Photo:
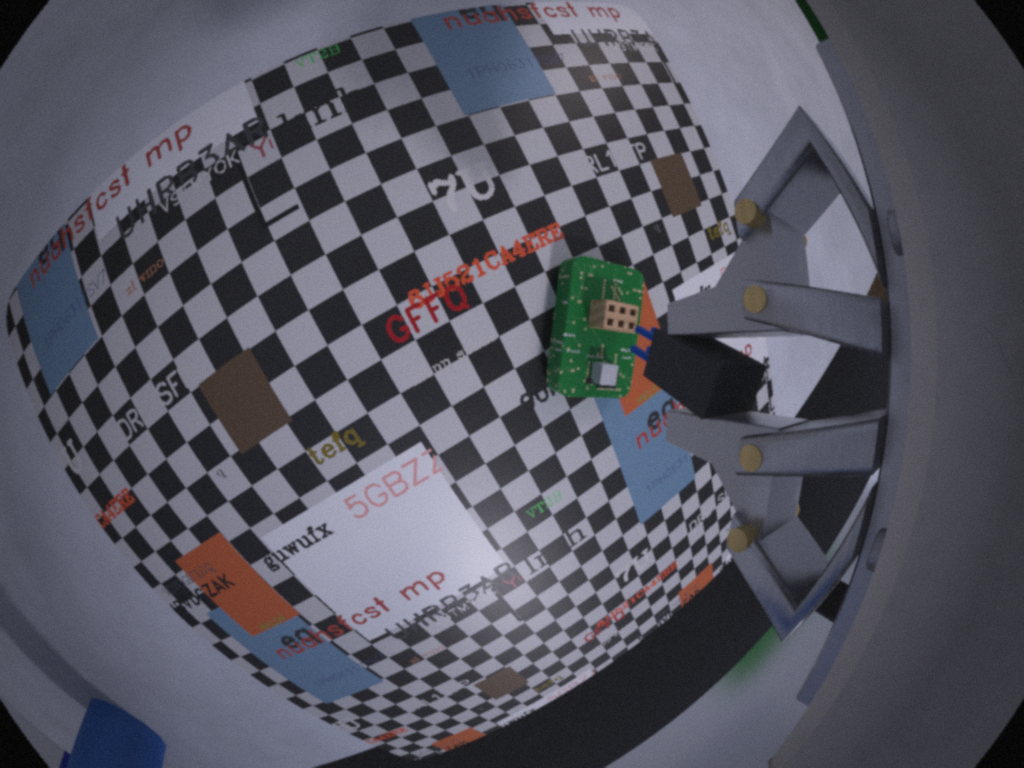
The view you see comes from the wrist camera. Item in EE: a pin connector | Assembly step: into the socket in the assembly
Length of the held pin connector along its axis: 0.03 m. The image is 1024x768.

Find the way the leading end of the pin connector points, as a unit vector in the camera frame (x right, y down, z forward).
[-0.29, -0.43, 0.86]
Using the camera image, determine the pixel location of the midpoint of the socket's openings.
(622, 317)
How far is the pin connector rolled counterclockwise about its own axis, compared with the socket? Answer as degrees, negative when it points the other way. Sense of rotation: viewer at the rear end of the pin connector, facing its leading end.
4.7
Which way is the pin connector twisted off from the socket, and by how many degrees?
Counterclockwise, 4.7°
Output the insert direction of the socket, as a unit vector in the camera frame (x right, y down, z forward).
[-0.36, -0.19, 0.92]
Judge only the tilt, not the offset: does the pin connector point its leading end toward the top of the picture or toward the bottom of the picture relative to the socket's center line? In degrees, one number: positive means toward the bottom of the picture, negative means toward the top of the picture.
-14.5
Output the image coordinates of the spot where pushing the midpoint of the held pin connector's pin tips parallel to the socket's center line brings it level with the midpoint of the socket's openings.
(572, 329)
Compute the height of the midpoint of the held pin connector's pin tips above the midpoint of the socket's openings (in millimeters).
40.1 mm
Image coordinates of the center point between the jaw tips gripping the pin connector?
(690, 372)
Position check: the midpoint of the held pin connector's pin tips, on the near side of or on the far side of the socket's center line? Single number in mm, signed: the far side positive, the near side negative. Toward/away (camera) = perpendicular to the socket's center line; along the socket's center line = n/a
-21.0
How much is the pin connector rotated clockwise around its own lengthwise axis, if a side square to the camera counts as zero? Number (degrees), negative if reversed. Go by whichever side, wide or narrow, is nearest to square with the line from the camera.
-19.9
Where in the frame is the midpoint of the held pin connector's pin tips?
(650, 339)
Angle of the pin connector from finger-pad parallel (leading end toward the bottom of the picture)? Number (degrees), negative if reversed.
-21.6
